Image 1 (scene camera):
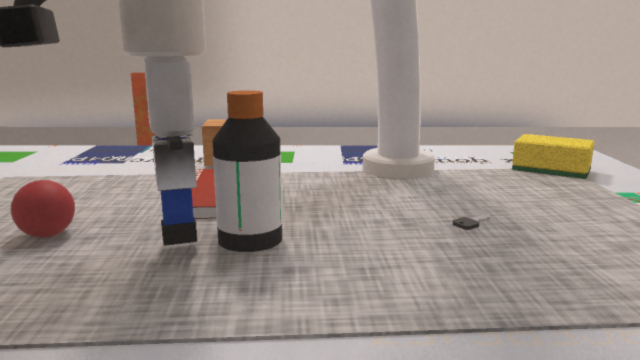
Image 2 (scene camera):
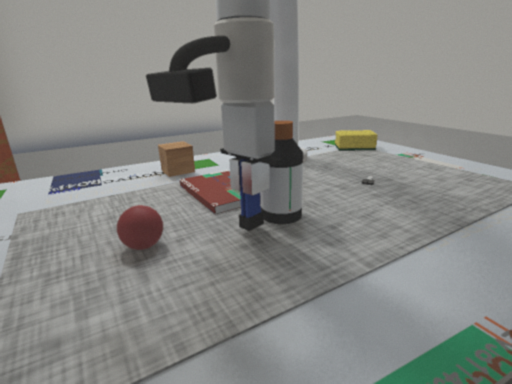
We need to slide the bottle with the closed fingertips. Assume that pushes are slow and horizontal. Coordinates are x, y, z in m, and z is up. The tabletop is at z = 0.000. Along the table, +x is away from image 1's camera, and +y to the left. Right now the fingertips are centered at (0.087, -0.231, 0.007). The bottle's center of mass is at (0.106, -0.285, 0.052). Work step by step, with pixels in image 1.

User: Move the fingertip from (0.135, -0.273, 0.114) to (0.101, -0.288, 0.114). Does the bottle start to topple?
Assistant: Center of mass: (248, 180)
Path: (235, 100) to (247, 105)
The push is 0.114 m up, and the edge of the base is 0.027 m past the center of mass.
Tipping takes table friction over about 0.2, and most tables have more.
Answer: Yes
